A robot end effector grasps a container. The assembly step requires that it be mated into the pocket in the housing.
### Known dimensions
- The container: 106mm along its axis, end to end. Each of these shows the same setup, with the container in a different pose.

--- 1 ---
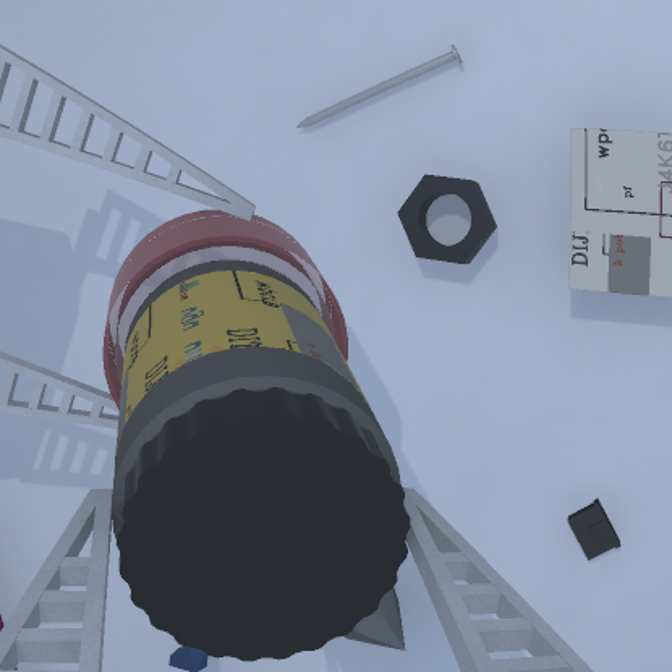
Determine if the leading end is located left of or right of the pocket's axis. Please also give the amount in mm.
0.0 mm
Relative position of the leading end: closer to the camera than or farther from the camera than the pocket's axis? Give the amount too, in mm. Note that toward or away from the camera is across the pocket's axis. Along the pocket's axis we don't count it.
0.0 mm
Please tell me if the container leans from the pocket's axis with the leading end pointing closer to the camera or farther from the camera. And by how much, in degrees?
0 degrees
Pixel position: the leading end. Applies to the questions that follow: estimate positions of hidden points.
[226, 356]
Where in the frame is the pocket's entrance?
[226, 356]
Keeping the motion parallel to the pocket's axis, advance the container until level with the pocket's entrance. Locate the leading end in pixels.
[226, 356]
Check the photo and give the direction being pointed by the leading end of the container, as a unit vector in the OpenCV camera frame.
[-0.03, -0.47, 0.88]
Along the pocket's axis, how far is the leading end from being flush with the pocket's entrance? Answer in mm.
0.2 mm

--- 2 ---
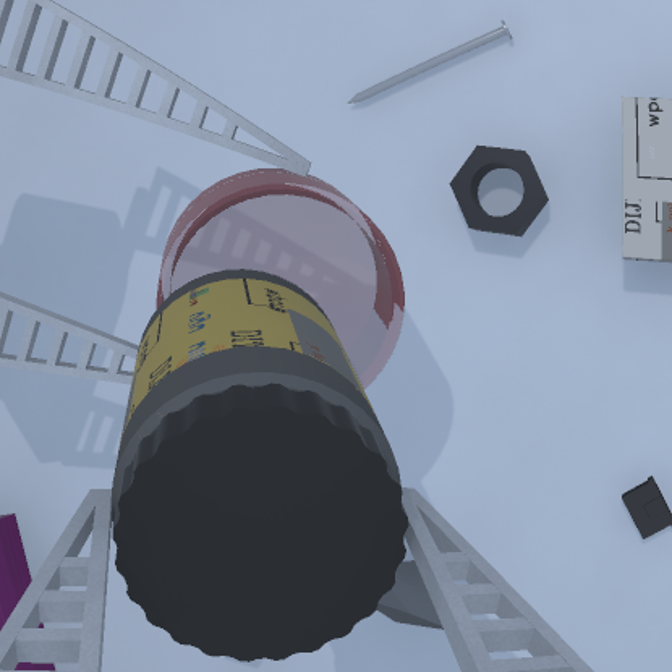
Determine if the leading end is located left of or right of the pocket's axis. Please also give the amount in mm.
16.8 mm left
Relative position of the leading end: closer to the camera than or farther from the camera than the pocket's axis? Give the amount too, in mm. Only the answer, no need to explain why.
15.2 mm farther
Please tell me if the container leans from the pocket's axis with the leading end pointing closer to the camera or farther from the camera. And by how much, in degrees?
0 degrees
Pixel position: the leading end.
[238, 366]
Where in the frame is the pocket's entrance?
[282, 307]
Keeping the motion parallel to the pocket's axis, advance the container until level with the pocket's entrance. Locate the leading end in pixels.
[238, 366]
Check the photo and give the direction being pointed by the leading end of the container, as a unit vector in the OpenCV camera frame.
[0.01, -0.44, 0.90]
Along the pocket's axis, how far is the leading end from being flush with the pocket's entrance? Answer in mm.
0.6 mm

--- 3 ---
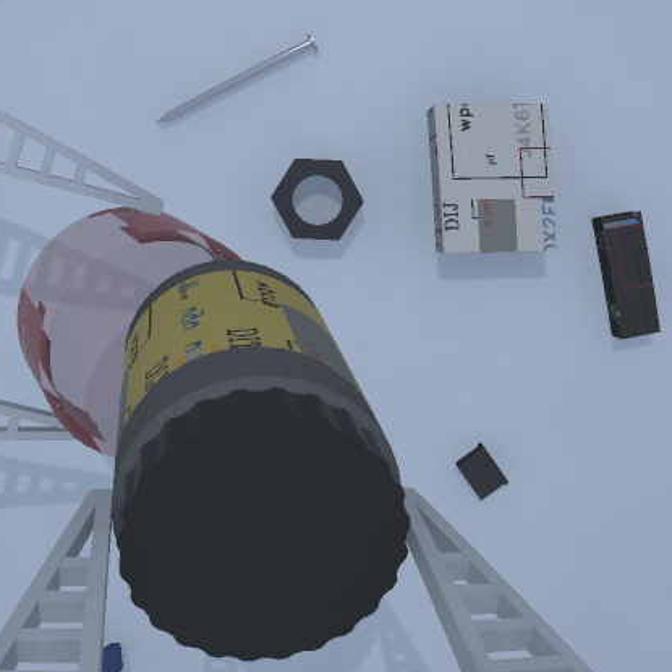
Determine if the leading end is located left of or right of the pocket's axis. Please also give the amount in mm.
18.2 mm right
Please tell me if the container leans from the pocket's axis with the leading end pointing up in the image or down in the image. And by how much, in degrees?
0 degrees
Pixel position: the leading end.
[226, 356]
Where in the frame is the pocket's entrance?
[160, 351]
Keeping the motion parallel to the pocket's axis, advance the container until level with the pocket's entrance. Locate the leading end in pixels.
[215, 346]
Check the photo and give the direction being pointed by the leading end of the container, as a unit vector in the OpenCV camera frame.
[-0.03, -0.47, 0.88]
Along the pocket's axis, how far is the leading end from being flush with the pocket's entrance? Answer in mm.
9.2 mm

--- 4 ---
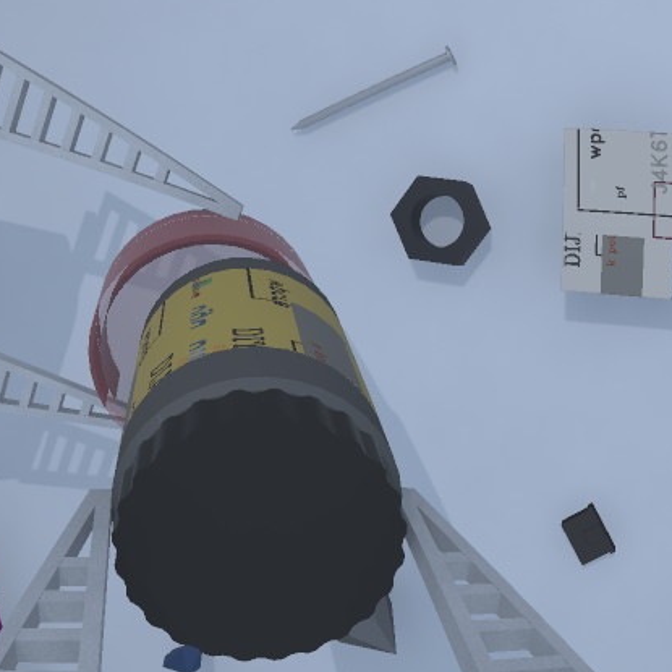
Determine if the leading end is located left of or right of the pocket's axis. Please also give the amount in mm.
9.3 mm right
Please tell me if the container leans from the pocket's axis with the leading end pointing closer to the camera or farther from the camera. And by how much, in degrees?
1 degree closer
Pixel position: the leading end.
[242, 354]
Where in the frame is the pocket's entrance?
[211, 354]
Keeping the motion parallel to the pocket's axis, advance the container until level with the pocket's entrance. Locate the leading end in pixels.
[242, 352]
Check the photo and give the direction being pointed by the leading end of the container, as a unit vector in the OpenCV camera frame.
[0.02, -0.48, 0.87]
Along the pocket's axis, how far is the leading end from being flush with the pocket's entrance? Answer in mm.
1.2 mm

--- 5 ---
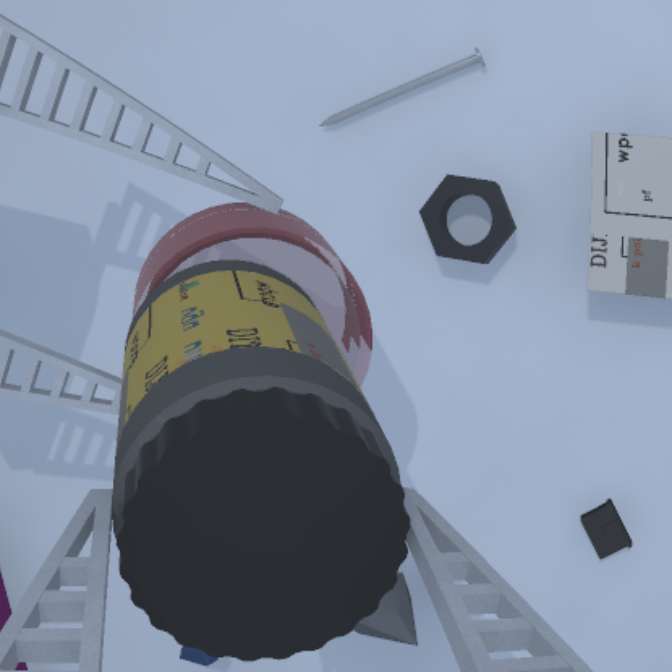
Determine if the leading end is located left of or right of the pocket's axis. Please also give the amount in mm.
8.5 mm left
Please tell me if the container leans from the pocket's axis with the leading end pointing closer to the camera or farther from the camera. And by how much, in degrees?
0 degrees
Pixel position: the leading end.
[226, 356]
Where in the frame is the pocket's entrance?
[252, 347]
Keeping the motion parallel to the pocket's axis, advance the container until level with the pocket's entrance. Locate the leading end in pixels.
[226, 353]
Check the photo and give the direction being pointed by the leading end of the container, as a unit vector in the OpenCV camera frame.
[-0.03, -0.47, 0.88]
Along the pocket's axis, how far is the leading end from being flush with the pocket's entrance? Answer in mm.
3.2 mm

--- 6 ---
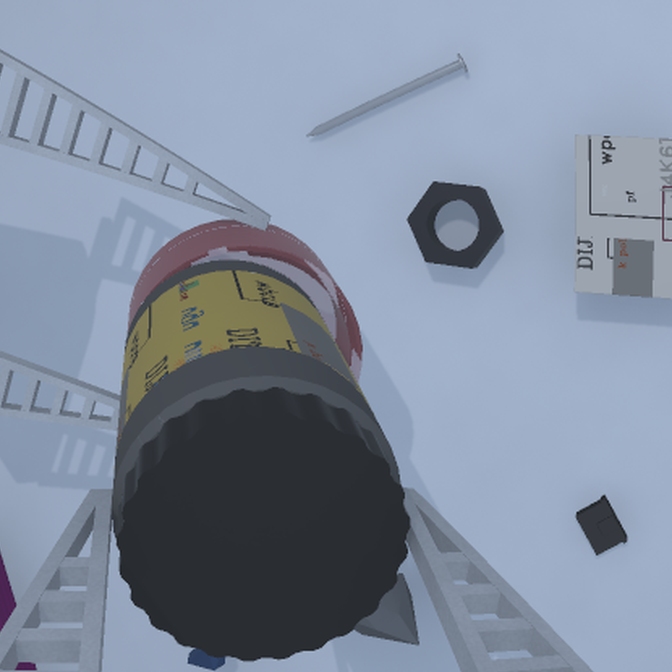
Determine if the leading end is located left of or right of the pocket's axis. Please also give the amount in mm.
5.2 mm left
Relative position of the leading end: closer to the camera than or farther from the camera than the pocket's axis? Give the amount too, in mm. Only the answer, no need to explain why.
6.2 mm closer
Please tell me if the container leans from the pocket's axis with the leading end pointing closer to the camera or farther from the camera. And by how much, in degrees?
0 degrees
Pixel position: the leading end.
[226, 356]
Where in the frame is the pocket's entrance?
[245, 362]
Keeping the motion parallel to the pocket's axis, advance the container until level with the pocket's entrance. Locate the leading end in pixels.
[225, 348]
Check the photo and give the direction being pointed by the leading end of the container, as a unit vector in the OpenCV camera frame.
[-0.03, -0.47, 0.88]
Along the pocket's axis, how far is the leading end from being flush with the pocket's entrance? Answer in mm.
7.2 mm

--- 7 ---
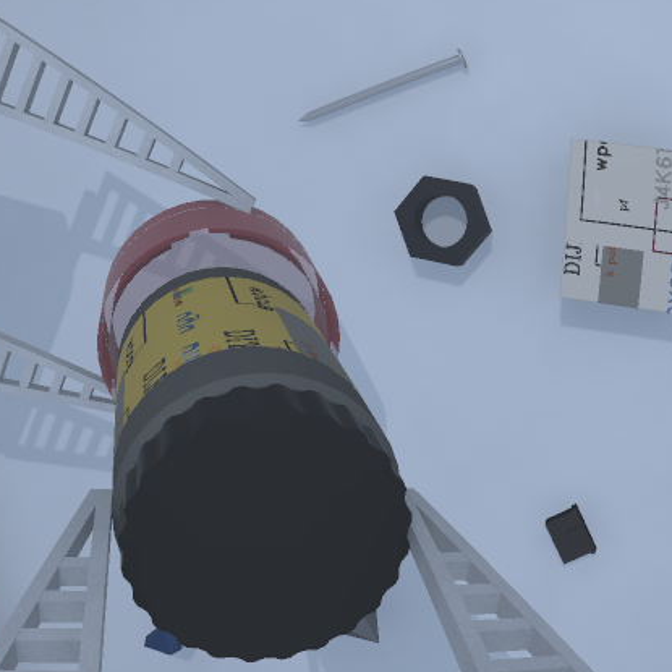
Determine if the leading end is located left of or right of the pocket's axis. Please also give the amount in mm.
0.9 mm left
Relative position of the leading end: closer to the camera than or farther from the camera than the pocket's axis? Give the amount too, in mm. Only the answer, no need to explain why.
4.0 mm farther
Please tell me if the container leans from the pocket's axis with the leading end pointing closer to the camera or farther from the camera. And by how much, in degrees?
3 degrees farther
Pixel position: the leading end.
[219, 364]
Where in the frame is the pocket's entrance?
[219, 346]
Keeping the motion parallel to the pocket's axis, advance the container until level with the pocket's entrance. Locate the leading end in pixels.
[218, 358]
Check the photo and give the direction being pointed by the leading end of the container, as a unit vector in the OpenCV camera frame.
[-0.06, -0.45, 0.89]
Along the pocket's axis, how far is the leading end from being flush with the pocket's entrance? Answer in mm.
4.6 mm

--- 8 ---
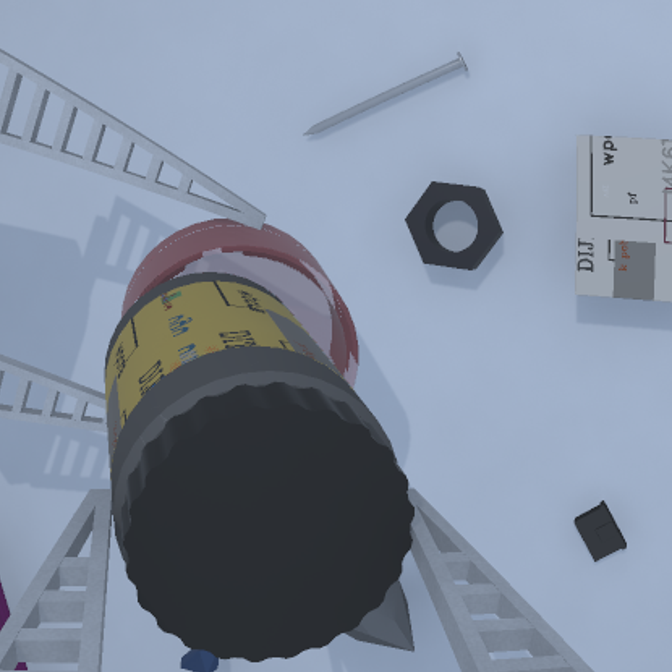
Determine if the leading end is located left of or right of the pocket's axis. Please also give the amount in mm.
10.2 mm left
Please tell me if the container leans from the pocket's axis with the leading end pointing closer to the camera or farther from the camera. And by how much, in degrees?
2 degrees farther
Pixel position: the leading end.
[206, 369]
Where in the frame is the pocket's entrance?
[239, 364]
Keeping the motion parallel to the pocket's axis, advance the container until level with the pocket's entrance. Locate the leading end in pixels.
[205, 366]
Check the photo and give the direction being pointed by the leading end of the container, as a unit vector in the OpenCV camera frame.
[-0.10, -0.43, 0.90]
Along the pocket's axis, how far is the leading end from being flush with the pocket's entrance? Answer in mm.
2.7 mm
